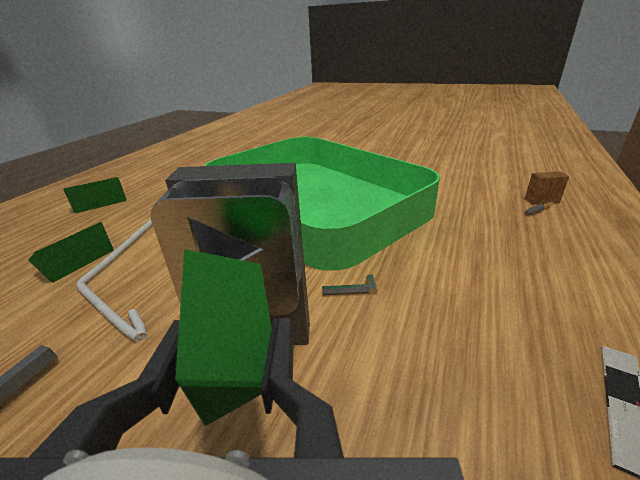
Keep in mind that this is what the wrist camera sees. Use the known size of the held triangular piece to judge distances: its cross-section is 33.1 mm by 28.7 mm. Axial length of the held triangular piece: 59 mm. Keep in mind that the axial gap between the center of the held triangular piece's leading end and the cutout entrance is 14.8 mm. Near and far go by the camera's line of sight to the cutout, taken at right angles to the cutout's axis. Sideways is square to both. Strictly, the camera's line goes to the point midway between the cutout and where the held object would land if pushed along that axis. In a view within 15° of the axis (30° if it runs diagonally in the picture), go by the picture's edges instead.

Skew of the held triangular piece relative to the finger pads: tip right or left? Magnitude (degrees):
left, 15°
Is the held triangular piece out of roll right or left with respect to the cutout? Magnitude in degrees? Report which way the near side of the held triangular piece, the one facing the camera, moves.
0°
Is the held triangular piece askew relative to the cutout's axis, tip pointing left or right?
left
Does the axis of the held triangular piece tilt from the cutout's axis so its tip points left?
yes
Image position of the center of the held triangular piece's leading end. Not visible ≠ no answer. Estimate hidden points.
(217, 270)
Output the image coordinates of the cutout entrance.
(218, 250)
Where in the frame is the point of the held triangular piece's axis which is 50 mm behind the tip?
(221, 374)
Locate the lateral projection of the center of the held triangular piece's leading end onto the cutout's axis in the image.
(209, 268)
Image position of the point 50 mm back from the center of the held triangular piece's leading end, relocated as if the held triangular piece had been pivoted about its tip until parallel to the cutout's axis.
(174, 364)
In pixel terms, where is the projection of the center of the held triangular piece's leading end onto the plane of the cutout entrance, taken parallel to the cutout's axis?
(225, 251)
